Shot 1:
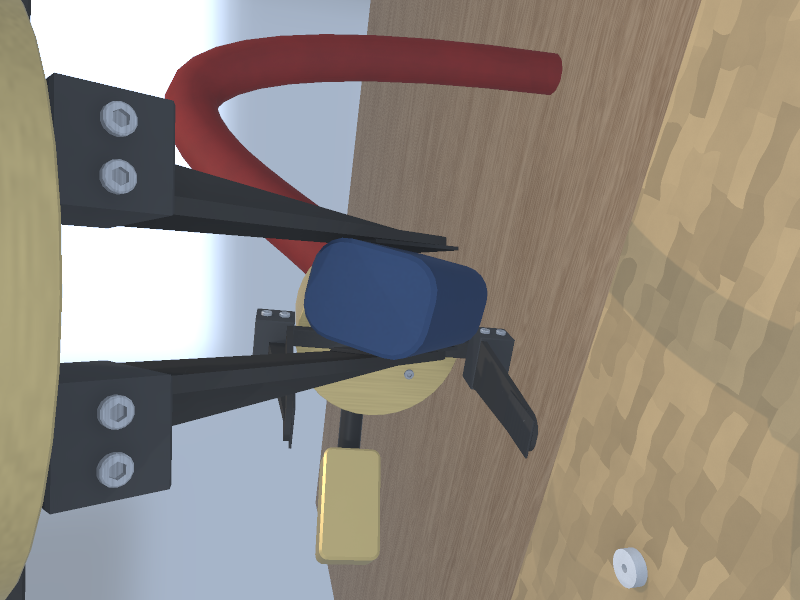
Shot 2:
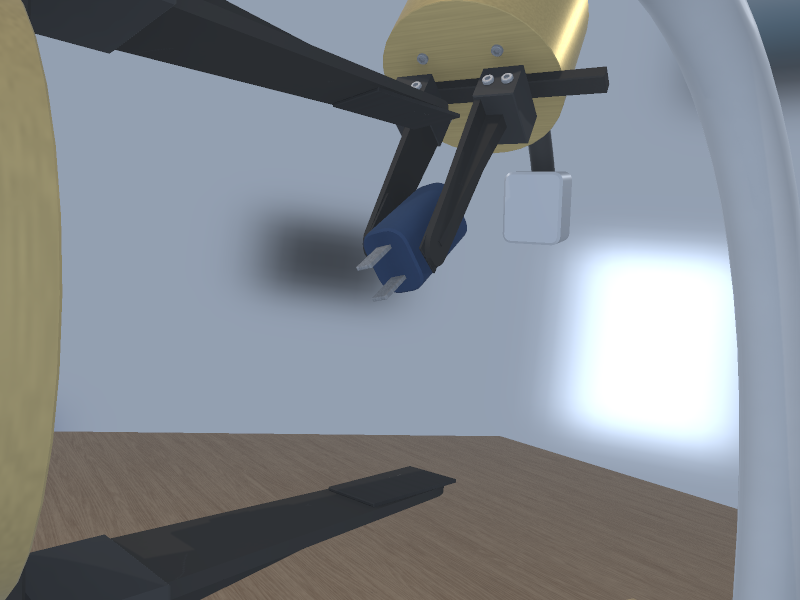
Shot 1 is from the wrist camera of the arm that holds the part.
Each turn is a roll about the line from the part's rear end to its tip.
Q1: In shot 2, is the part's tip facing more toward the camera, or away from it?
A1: toward

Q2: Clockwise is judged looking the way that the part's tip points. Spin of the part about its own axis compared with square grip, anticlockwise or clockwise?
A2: clockwise

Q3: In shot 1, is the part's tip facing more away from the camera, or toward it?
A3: away
